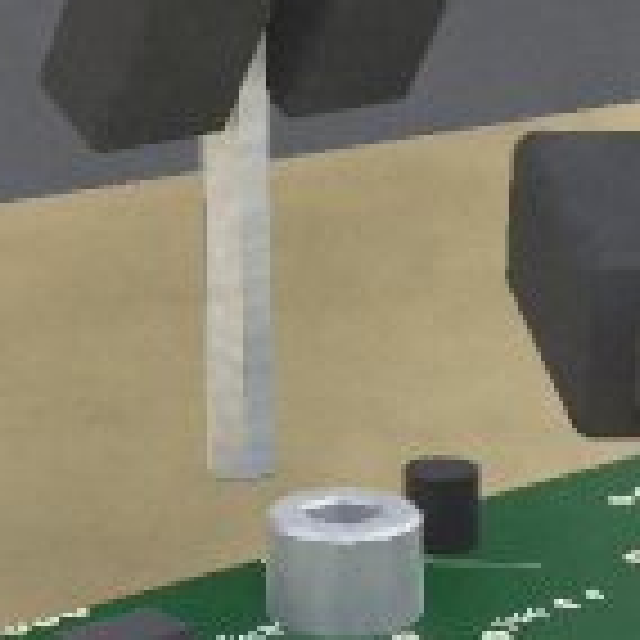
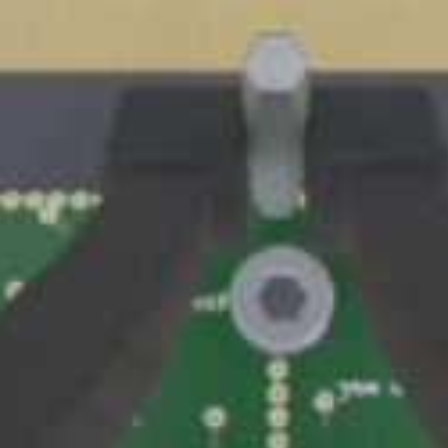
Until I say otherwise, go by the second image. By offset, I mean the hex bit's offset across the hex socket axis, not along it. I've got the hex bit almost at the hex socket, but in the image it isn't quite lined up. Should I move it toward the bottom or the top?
bottom
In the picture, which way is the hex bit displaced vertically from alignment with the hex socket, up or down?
Up
